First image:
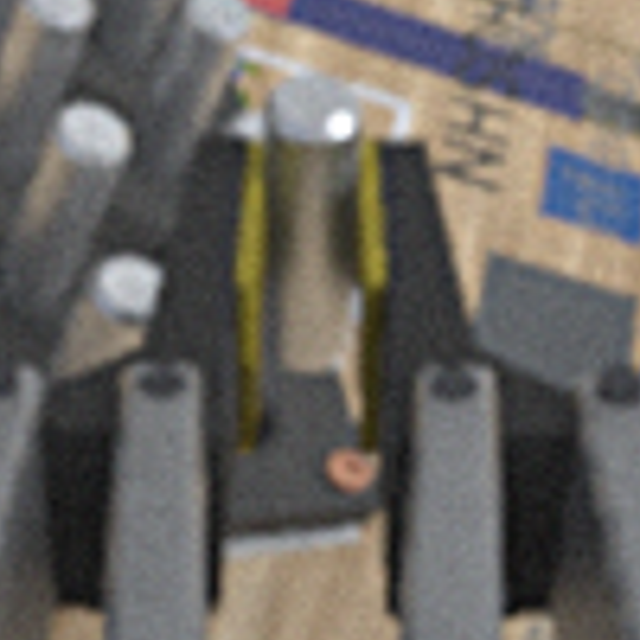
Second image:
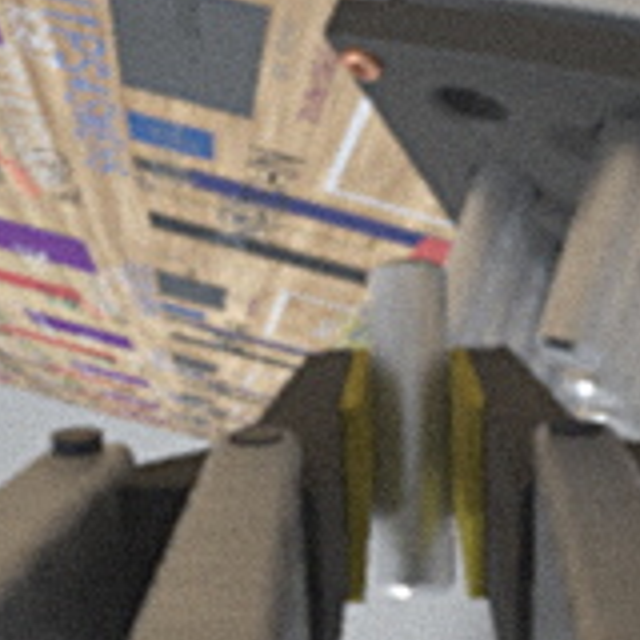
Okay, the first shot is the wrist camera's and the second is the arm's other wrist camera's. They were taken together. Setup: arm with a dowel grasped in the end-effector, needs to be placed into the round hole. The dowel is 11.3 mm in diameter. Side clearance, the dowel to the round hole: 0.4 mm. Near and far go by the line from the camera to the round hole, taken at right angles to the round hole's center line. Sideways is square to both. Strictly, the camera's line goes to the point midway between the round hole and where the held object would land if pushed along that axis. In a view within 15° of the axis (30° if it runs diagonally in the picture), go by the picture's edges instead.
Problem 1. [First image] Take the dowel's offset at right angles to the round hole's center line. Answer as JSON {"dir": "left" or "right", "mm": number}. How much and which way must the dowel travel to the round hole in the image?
{"dir": "left", "mm": 3}
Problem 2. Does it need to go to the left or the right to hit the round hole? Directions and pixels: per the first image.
left
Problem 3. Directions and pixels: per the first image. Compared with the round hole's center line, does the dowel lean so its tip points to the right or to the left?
right
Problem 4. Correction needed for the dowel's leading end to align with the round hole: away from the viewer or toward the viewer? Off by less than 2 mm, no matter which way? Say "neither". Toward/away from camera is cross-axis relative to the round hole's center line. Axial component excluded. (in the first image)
away
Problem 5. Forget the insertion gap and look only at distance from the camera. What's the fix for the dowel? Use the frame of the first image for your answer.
Move it away from the camera.
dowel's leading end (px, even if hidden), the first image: [309, 344]
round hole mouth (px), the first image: [237, 415]
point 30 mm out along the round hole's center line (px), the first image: [309, 303]
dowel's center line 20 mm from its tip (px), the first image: [310, 249]
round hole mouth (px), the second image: [470, 110]
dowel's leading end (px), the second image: [407, 265]
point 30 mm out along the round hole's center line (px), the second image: [407, 283]
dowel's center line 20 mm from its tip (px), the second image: [411, 404]
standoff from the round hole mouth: 29 mm
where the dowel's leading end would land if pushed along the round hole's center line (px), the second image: [471, 92]
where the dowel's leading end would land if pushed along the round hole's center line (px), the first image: [237, 450]
